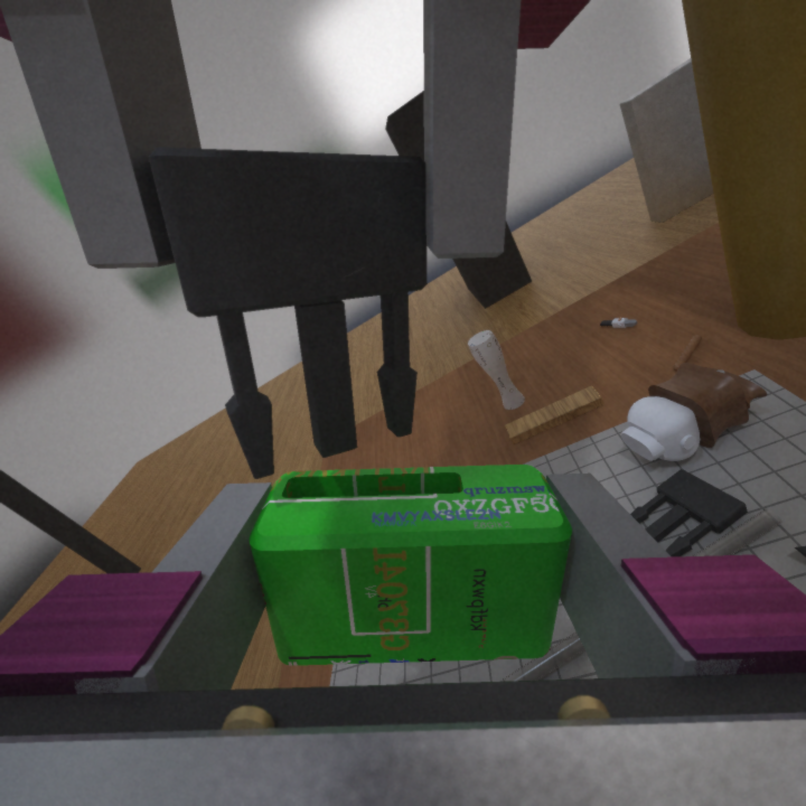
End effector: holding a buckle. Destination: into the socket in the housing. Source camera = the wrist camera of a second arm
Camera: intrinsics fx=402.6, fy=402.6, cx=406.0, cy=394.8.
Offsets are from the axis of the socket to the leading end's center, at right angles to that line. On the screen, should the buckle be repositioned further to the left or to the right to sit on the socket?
It should be repositioned further to the right.
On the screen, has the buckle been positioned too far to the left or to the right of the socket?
It has been positioned too far to the left.
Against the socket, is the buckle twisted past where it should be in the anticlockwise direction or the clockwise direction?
anticlockwise
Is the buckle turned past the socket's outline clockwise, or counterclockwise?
counterclockwise
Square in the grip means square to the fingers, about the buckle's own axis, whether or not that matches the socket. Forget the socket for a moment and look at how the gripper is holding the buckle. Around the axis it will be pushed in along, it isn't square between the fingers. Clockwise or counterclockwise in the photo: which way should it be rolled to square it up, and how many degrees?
clockwise, 27 degrees
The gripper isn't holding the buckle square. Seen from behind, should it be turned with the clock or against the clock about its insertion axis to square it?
It should be turned with the clock.
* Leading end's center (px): (335, 448)
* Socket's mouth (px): (373, 484)
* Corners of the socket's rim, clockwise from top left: (288, 477), (459, 472), (464, 493), (279, 498)
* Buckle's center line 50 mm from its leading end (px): (302, 161)
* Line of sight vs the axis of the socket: 53°
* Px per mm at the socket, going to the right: 4.8
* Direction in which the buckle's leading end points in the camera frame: [0.03, 0.91, 0.41]
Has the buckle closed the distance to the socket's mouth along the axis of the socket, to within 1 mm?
No
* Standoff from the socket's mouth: 9.4 mm
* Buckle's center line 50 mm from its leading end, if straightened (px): (302, 161)
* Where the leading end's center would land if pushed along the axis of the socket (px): (340, 486)
